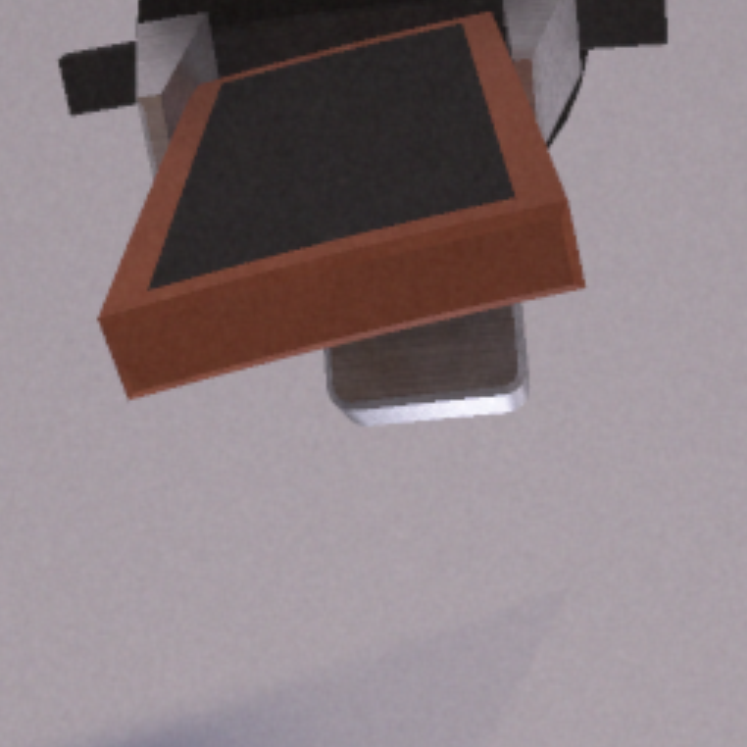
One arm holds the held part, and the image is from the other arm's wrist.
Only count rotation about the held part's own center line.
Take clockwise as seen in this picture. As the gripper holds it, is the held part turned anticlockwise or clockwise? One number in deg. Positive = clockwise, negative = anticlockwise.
-7
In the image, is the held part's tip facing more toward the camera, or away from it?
Toward
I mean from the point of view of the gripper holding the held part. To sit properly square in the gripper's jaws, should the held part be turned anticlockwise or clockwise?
Anticlockwise
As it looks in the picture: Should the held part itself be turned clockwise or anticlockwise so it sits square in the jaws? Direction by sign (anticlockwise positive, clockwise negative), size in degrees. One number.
-7
